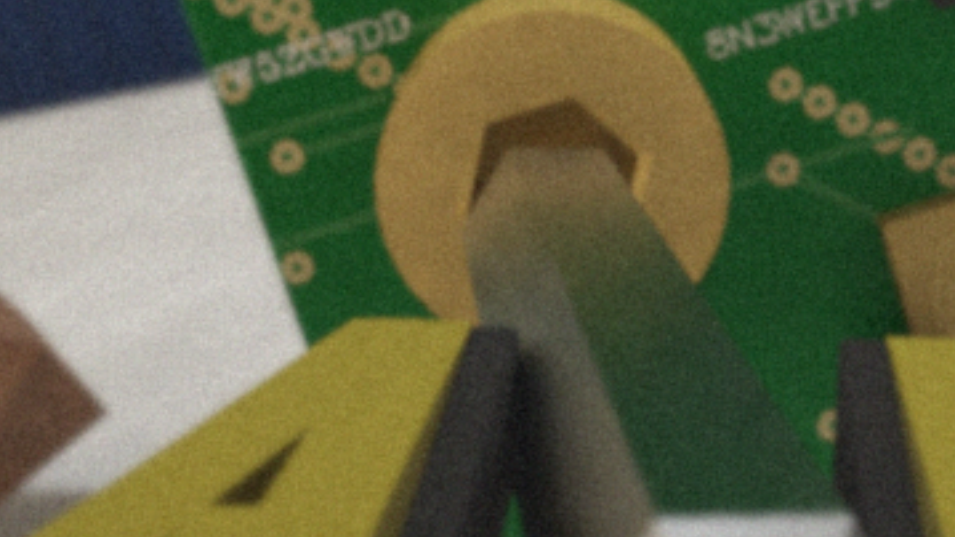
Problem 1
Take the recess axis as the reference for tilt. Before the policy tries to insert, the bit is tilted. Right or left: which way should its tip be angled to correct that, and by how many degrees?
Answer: Right, 3.8 degrees

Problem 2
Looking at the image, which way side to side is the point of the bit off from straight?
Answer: Left

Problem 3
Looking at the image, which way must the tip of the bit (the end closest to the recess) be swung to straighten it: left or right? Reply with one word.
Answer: right

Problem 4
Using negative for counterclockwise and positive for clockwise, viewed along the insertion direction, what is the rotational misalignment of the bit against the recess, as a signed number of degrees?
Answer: +18.8°

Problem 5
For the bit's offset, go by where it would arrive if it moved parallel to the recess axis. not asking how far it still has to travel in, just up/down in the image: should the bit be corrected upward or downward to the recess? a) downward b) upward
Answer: b
